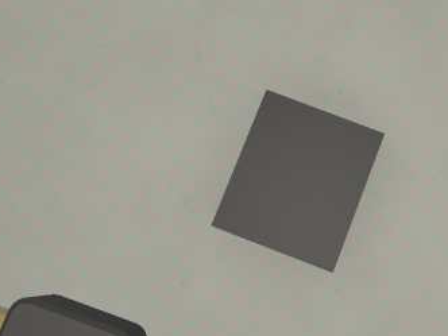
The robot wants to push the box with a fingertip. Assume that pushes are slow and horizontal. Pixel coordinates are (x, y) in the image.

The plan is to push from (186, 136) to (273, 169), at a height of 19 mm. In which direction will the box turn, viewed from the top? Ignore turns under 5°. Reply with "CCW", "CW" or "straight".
straight
